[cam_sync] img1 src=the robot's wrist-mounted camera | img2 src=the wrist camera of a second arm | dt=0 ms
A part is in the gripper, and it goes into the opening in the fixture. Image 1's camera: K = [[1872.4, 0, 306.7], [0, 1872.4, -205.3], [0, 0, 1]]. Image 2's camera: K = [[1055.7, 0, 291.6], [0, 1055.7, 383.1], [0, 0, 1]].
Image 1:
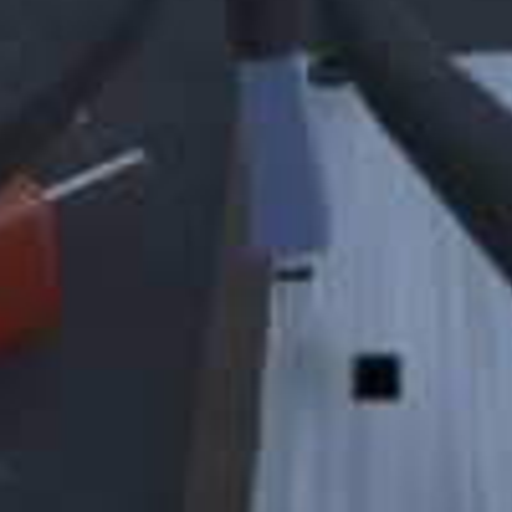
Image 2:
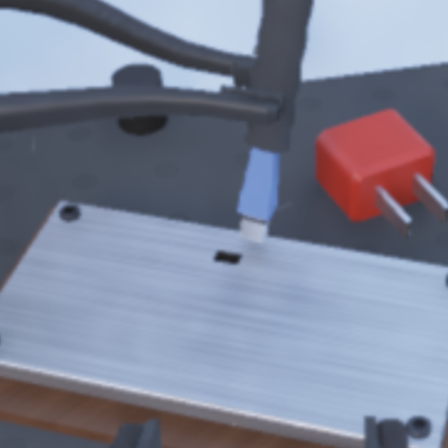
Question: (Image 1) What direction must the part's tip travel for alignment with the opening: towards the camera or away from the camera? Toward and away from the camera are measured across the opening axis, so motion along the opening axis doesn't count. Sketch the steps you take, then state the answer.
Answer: Image 1: lower end at [303, 325], opening at [376, 377]
Image 2: lower end at [253, 236], opening at [227, 257]
Let g be the gap along the axis, d the offset away from image 1's camera, and s the offset to the right in image 1
s ≈ -7.0 mm
In image 1 it looks 5.0 mm out along the axis: 0.8 g + 0.6 d + 0.01 s = 5.0
In image 2 it looks 7.3 mm across the axis (right is positive): 0.94 d - 0.33 s = 7.3
Solving: g = 2.4 mm, d = 5.3 mm
So: towards
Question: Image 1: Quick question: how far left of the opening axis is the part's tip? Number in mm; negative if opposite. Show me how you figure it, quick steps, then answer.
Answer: Lower end at [303, 325], opening at [376, 377]
Gap along the axis ≈ 2.4 mm
Pushed straight in, it lands at [304, 345]
Its miss has a component of 71.6 px left
Scale that way ≈ 10.17 px/mm
Offset = 71.6 / 10.17 = 7.0 mm
So: 7.0
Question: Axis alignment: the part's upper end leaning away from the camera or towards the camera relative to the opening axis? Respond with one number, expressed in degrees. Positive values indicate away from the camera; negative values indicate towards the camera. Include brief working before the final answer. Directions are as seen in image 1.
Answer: If it were straight, the part would be seen about 54° from end-on
It's seen about 63° from end-on
Its upper end leans 63 - 54 = 9° away from the camera, so its lower end points towards the camera
So: 9
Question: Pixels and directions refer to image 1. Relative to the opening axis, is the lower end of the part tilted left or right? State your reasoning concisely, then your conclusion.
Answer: Lower end at [303, 325]
30 mm back along its center line: [269, 39]
If it were straight, that would be at [292, 55]
The difference has a component of 23.9 px left
At about 10.53 px/mm, that's 23.9 / 10.53 = 2.3 mm
Its upper end leans asin(2.3 / 30) = 4° that way, so its lower end points right
So: right
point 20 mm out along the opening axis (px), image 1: [372, 198]
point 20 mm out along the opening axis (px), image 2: [222, 198]
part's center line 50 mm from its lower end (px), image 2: [277, 70]
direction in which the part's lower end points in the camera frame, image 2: [-0.14, 0.68, 0.72]
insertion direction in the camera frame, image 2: [0.02, 0.66, 0.75]
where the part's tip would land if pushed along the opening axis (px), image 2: [253, 243]
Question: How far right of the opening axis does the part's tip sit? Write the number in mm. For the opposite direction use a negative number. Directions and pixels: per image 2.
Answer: 7.2
